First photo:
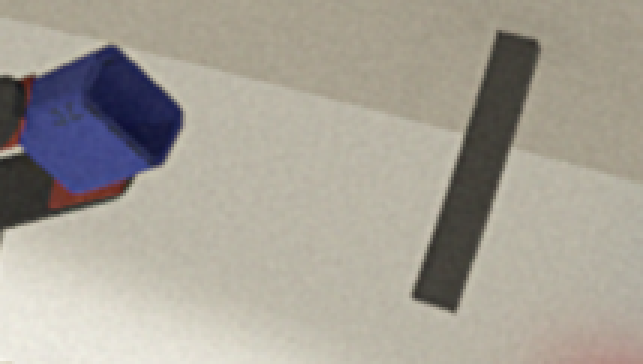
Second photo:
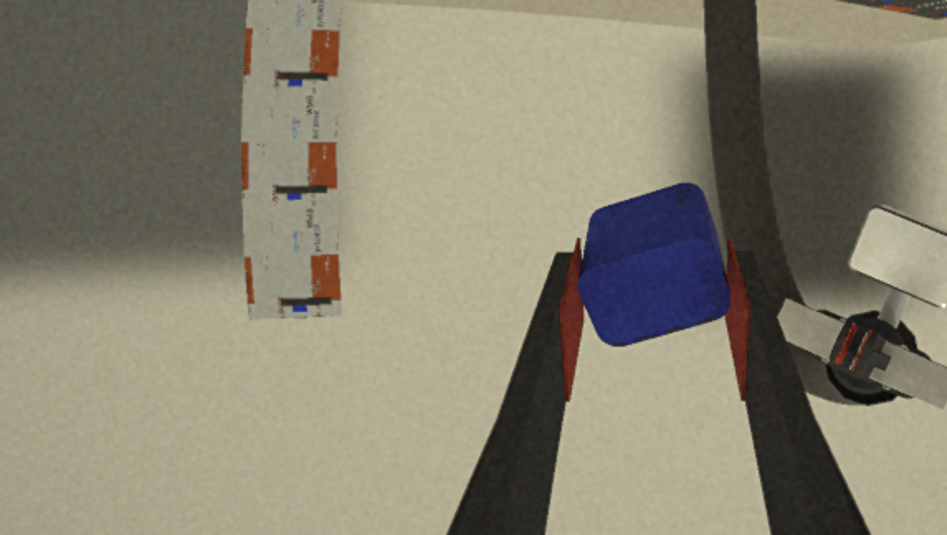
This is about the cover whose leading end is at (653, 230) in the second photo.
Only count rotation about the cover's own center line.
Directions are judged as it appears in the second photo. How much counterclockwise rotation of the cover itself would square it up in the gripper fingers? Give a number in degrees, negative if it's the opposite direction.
-18
